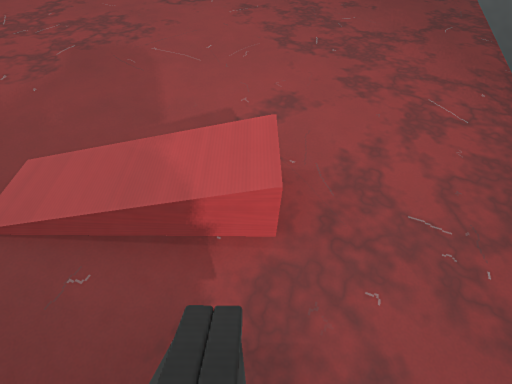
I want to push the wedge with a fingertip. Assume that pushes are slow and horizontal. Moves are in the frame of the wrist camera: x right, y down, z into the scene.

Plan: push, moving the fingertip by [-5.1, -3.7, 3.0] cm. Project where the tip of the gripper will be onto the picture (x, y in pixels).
[93, 183]

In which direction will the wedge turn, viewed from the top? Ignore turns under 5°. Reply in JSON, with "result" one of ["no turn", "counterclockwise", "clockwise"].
{"result": "clockwise"}

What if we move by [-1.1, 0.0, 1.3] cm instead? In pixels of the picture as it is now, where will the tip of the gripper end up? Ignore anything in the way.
[187, 297]

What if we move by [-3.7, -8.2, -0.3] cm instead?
[70, 10]

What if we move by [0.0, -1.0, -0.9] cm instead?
[208, 293]
